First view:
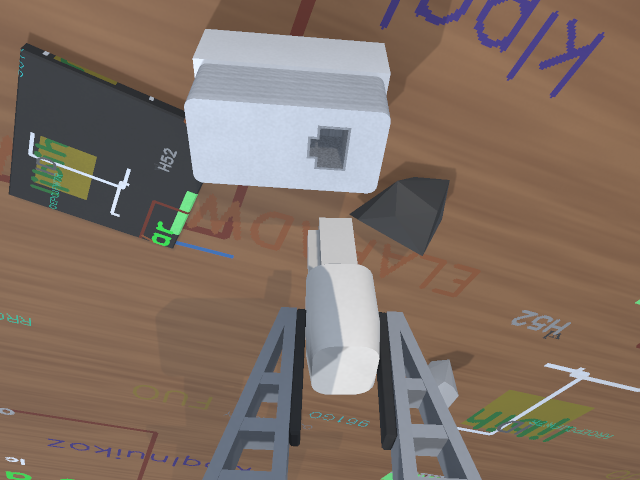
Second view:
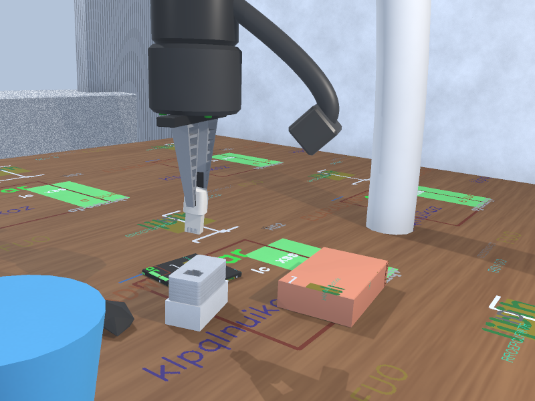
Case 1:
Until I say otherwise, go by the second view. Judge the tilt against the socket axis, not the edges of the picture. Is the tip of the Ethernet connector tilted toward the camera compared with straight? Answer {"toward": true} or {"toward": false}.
{"toward": false}

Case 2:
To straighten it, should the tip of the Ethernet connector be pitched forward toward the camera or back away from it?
The tip should be pitched forward toward the camera.

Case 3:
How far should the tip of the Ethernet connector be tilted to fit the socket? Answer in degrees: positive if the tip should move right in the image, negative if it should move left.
+3°

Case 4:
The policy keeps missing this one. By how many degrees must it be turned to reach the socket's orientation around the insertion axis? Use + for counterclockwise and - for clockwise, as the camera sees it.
-2°
